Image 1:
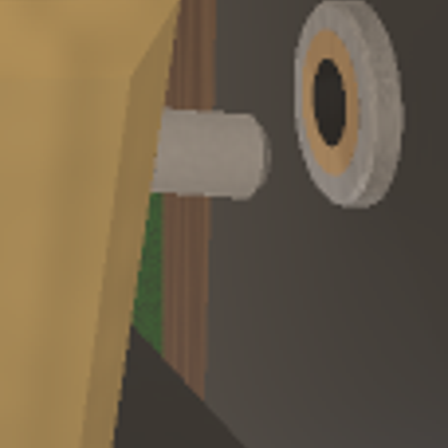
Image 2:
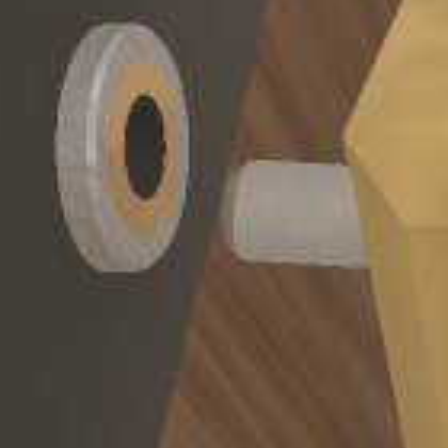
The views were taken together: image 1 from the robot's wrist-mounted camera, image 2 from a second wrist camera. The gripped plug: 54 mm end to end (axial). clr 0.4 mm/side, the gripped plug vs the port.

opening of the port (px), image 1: (329, 102)
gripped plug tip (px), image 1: (258, 157)
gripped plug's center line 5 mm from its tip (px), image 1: (194, 152)
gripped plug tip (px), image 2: (232, 208)
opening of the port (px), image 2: (145, 147)
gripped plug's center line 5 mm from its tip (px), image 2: (313, 213)
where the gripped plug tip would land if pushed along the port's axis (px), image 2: (108, 211)
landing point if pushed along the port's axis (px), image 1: (362, 155)
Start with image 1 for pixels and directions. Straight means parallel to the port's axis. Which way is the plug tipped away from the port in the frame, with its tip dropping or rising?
dropping
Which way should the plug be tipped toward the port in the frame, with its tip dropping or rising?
rising
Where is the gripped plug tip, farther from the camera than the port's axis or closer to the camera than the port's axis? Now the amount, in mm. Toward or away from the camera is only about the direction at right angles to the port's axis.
5.8 mm closer
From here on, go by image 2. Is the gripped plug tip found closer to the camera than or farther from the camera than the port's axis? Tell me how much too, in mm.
5.8 mm closer
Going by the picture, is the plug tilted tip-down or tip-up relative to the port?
tip-up
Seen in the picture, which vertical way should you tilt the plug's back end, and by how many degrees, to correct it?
Up, 5.4°
